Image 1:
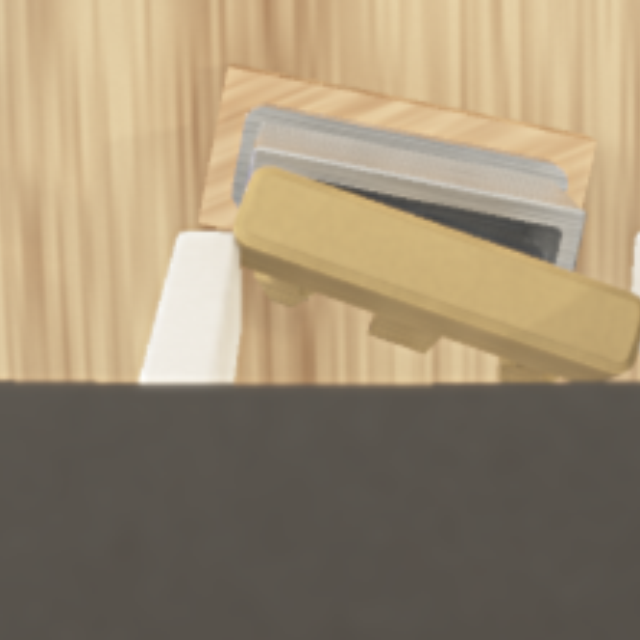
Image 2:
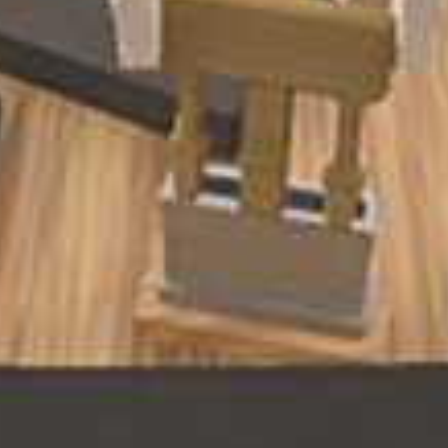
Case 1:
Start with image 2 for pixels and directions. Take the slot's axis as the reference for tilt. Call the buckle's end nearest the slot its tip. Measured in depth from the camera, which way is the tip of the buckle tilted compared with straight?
Toward the camera
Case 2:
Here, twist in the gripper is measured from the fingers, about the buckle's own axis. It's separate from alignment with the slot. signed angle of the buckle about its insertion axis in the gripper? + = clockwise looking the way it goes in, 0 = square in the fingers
+19°
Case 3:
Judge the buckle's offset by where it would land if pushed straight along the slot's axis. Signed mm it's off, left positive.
1.5 mm
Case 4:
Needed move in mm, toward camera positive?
-10.8 mm
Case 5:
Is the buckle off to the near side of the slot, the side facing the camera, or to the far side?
near
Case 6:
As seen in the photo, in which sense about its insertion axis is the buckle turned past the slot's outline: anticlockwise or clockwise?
clockwise
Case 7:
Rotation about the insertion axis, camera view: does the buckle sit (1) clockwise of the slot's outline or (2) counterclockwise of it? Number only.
1
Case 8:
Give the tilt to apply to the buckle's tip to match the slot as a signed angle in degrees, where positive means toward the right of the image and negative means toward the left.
+2°
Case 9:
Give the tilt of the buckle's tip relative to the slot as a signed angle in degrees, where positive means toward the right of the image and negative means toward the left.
-2°
